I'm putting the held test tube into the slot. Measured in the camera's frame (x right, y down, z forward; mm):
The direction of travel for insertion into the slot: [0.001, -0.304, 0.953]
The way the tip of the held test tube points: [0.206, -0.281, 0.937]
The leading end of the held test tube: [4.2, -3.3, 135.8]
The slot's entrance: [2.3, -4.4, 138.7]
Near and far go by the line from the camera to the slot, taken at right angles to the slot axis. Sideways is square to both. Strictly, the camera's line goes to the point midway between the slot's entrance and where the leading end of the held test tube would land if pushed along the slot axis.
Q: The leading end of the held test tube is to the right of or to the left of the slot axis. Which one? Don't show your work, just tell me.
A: Right

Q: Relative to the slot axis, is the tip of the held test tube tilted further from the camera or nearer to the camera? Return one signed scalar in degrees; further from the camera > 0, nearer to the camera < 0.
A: 2

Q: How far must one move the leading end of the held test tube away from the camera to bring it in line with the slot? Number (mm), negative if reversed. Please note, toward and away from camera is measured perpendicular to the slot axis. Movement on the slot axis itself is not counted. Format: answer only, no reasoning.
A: 0

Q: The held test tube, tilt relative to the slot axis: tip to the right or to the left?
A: Right
